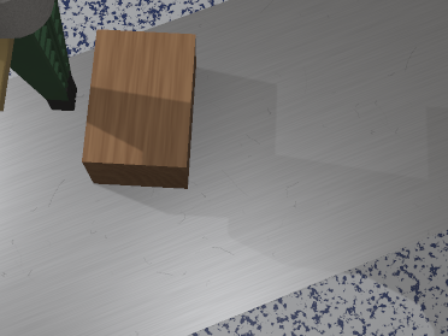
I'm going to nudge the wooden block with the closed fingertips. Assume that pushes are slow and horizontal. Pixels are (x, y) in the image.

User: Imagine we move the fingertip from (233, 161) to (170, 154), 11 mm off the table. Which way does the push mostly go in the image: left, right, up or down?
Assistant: left

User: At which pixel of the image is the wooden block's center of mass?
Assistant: (143, 110)

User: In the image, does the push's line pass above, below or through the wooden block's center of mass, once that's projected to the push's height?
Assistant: Below it

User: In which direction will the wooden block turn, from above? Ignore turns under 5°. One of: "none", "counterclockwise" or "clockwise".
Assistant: clockwise
